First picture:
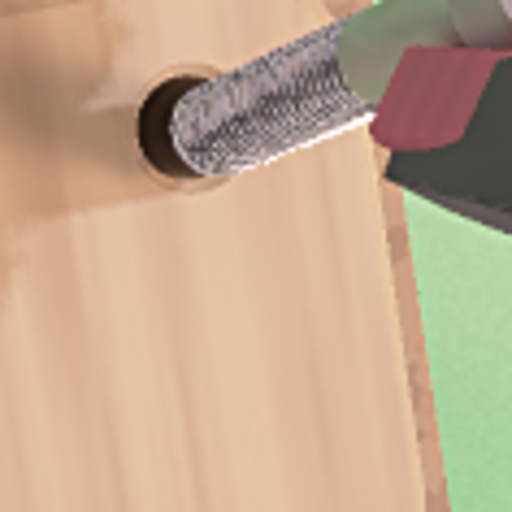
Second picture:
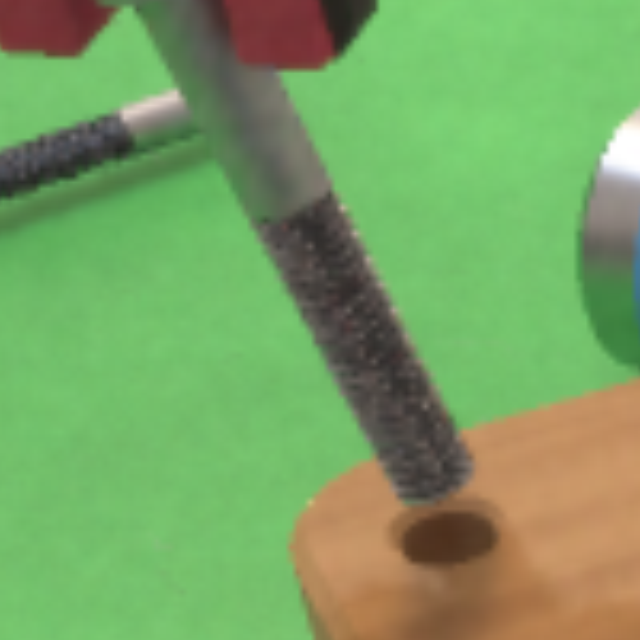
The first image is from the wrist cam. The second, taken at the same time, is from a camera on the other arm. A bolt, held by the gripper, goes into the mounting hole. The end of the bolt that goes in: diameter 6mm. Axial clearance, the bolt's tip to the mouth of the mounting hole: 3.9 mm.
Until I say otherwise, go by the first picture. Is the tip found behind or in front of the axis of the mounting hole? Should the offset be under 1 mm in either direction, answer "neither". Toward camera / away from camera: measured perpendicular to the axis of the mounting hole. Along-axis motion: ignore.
neither
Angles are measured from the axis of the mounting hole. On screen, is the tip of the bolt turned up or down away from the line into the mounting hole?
down
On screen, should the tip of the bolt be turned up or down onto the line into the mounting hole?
up
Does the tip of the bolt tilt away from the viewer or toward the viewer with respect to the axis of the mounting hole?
Toward
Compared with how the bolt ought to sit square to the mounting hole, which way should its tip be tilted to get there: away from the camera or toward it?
Away from the camera
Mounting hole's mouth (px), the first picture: [191, 128]
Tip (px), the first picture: [212, 131]
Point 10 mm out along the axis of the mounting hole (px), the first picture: [246, 137]
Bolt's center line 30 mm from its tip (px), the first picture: [456, 25]
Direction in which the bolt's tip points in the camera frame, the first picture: [-0.37, 0.20, 0.91]
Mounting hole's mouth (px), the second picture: [447, 529]
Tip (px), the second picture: [437, 482]
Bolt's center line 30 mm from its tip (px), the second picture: [226, 77]
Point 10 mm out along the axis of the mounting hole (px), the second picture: [421, 406]
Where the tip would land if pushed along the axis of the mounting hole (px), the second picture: [447, 529]
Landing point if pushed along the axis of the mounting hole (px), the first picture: [191, 128]
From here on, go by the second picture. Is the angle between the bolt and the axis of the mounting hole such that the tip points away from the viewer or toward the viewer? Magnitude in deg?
Toward, 6°
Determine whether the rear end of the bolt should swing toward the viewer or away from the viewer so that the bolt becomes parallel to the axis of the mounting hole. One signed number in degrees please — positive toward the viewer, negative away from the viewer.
+6
